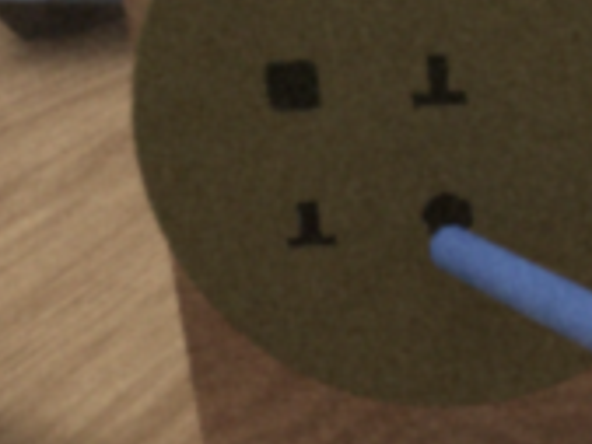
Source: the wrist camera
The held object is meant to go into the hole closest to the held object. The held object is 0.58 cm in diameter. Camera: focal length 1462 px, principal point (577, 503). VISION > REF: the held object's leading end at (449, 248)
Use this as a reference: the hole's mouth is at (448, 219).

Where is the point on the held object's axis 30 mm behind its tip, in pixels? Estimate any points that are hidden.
(576, 313)
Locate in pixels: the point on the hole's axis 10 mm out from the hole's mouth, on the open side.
(447, 247)
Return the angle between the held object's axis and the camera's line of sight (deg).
32°
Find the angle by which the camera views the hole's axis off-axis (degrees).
20°
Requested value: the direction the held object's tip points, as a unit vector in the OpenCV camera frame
[-0.54, -0.38, 0.75]
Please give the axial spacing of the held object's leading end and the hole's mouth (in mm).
3 mm
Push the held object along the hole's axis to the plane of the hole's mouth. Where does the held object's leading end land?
(450, 239)
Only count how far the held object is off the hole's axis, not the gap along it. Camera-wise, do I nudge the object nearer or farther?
nearer
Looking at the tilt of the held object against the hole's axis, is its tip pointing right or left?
left
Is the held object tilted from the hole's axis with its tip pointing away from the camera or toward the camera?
away
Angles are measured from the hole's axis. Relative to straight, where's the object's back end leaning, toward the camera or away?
It's leaning toward the camera.
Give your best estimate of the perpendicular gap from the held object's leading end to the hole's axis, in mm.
3 mm
